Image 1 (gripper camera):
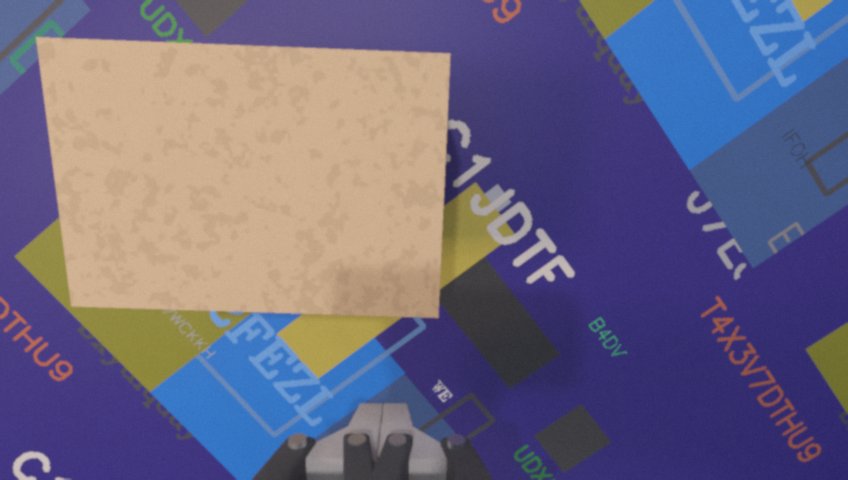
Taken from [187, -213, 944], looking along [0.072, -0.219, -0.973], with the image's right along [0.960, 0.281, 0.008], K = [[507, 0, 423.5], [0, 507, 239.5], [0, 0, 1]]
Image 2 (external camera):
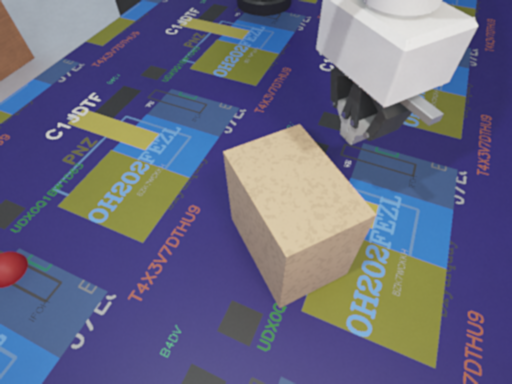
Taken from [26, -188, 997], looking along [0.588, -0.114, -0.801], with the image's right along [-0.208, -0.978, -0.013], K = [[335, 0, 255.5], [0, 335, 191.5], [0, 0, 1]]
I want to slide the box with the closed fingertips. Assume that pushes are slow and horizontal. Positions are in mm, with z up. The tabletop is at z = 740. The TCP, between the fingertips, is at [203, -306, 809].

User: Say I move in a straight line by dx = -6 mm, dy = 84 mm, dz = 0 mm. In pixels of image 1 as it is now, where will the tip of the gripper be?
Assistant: [445, 164]

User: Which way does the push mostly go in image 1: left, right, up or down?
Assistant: up

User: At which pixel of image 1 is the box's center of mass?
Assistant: [295, 169]

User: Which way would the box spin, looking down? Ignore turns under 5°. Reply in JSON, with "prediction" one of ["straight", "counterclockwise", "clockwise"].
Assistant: {"prediction": "counterclockwise"}

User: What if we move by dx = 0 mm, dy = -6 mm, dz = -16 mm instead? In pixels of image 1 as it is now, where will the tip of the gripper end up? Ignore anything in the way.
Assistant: [381, 425]
